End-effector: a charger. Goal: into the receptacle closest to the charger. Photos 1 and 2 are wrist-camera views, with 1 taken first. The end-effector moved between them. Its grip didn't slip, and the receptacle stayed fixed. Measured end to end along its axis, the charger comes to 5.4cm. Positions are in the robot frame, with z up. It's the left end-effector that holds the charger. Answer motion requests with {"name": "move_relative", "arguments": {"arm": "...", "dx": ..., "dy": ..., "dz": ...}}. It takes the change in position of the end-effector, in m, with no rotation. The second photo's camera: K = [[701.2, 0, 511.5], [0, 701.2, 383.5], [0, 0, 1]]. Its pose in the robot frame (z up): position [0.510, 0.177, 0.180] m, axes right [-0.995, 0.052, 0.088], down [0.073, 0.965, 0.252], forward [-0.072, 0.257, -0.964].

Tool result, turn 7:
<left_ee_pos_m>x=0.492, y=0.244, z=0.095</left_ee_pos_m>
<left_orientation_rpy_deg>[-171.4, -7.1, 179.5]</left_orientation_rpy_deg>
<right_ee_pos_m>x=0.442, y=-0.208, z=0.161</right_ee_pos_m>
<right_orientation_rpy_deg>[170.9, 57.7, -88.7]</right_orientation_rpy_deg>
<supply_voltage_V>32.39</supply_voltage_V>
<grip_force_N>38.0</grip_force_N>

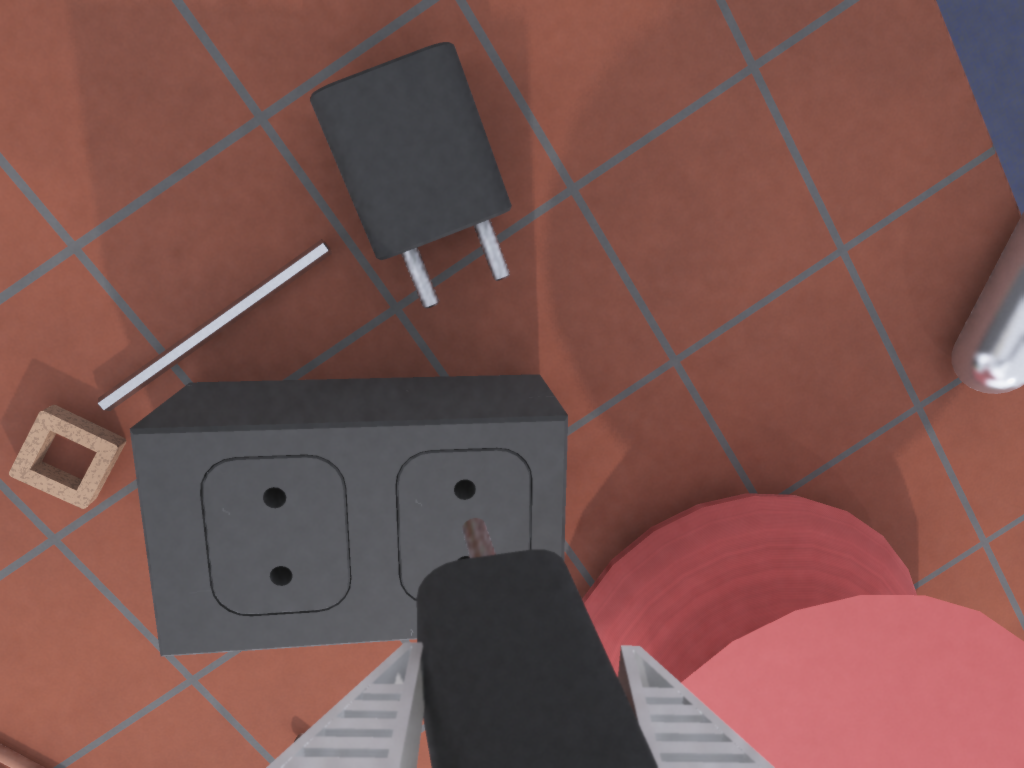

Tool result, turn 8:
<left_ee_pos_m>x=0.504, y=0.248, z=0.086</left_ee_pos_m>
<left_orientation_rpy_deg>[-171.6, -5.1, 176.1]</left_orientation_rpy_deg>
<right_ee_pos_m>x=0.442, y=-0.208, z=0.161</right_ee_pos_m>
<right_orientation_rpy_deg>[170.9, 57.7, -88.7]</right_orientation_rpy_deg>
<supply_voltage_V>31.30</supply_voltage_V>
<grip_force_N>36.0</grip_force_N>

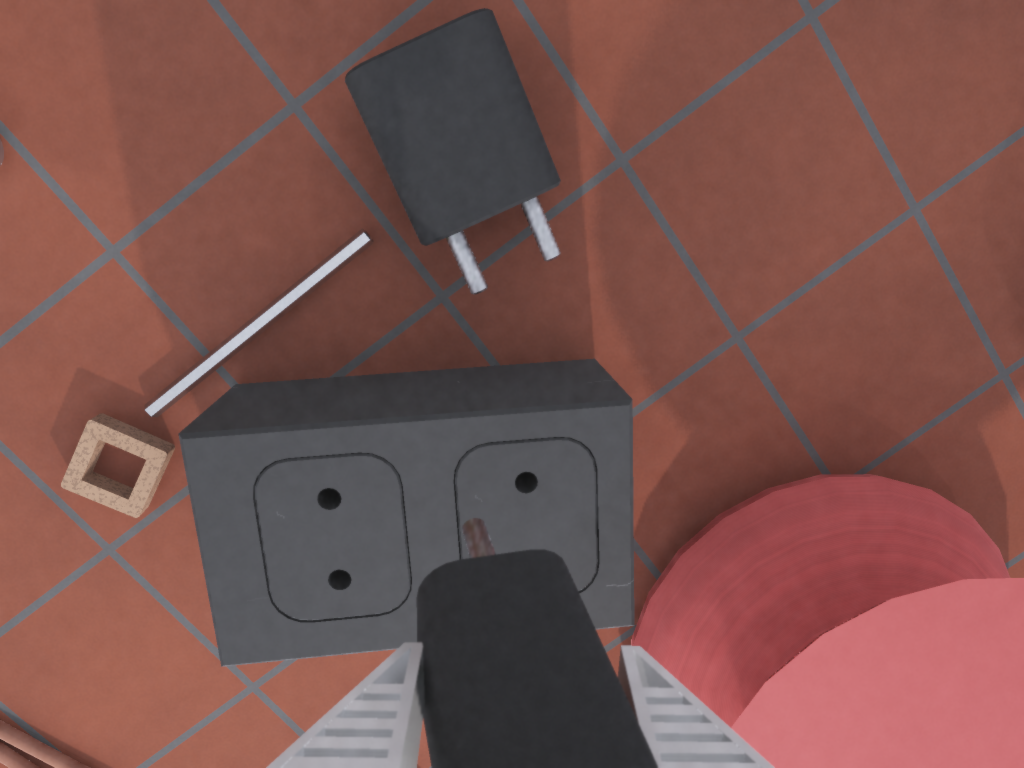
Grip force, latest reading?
36.0 N
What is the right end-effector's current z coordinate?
0.161 m
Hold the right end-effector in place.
{"name": "move_relative", "arguments": {"arm": "right", "dx": 0.000, "dy": 0.000, "dz": 0.000}}
